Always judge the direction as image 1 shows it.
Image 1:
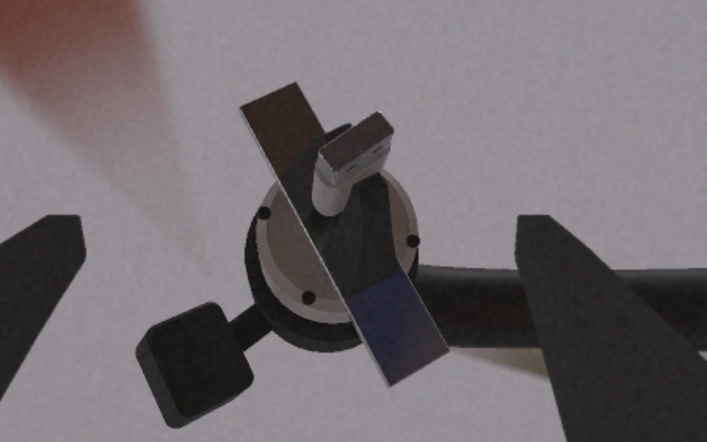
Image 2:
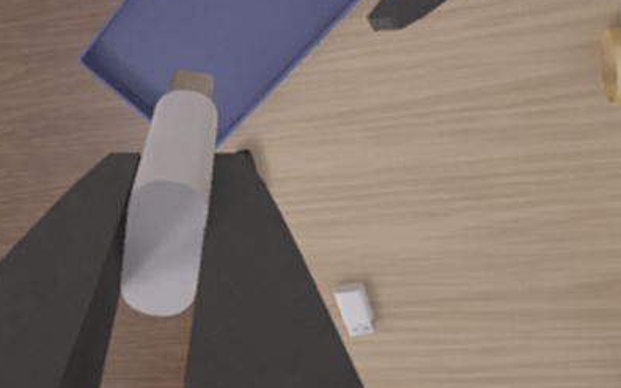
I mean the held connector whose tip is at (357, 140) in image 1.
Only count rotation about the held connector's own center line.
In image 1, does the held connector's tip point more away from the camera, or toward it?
Toward
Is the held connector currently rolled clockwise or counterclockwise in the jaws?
Counterclockwise
